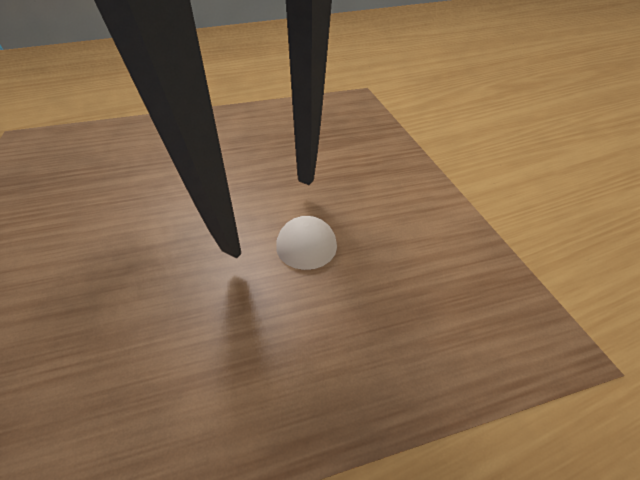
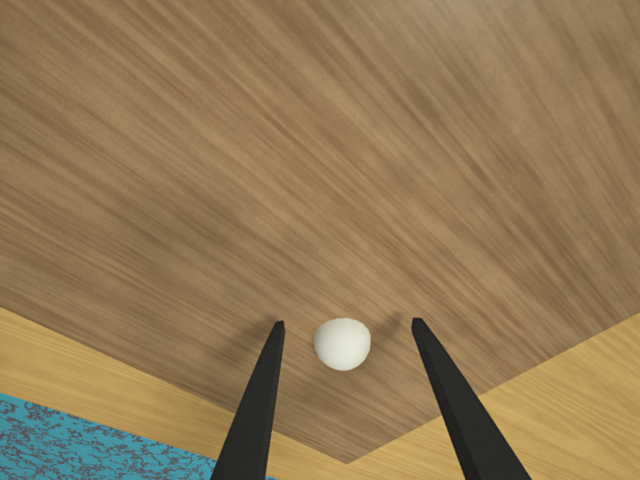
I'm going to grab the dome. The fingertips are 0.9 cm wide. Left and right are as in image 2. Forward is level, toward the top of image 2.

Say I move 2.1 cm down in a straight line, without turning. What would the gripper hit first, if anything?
The table
